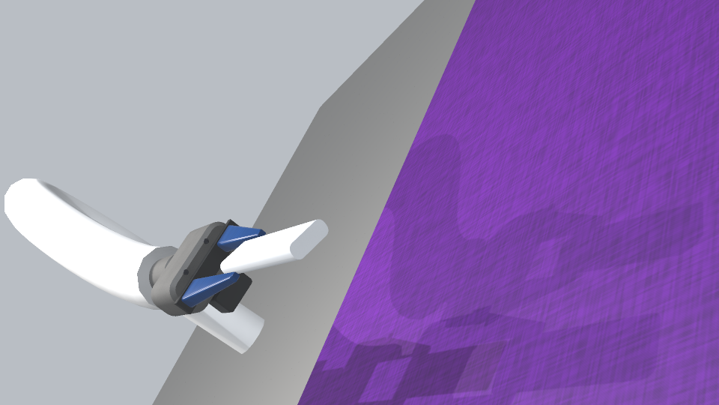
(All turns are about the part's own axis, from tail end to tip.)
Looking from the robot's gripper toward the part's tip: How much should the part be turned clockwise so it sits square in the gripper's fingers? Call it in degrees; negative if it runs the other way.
15
